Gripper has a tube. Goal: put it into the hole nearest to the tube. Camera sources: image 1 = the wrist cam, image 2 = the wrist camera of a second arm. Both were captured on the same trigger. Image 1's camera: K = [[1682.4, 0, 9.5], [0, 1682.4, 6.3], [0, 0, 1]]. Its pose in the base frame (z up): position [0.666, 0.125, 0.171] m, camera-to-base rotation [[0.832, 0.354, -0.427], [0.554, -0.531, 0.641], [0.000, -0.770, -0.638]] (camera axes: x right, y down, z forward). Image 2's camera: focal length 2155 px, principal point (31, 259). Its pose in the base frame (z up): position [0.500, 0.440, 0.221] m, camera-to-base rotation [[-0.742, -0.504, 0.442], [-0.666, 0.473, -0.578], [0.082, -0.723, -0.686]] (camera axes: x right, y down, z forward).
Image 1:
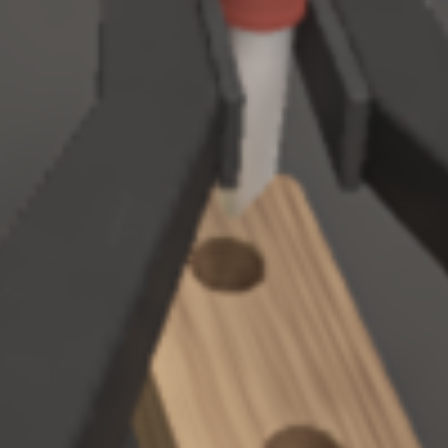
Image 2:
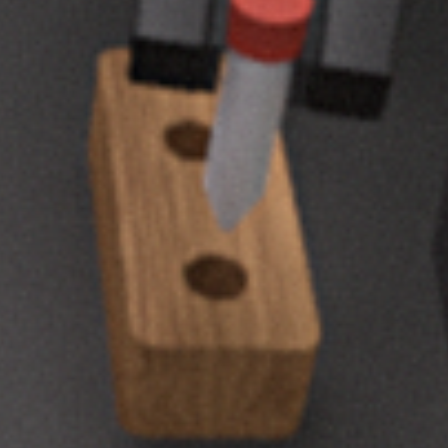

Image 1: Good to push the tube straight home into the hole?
Yes. It's lined up and straight, so slide it straight in.
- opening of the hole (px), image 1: (227, 263)
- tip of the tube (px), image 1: (233, 210)
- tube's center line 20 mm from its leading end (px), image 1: (248, 84)
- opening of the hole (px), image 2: (216, 275)
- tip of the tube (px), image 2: (226, 226)
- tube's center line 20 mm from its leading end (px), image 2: (249, 111)
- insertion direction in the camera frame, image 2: [-0.08, 0.72, 0.69]
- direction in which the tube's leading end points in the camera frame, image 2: [-0.09, 0.72, 0.69]
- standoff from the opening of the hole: 9 mm
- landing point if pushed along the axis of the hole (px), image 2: (216, 275)
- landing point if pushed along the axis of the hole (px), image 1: (227, 263)
